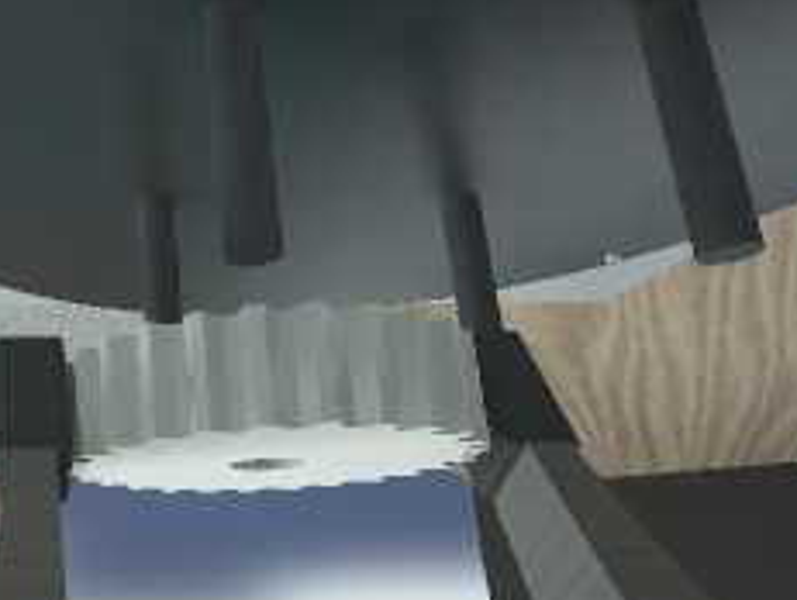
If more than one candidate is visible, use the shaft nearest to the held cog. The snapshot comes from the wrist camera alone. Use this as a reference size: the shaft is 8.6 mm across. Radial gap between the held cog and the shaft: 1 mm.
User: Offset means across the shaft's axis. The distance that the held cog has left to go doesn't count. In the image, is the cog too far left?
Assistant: Yes
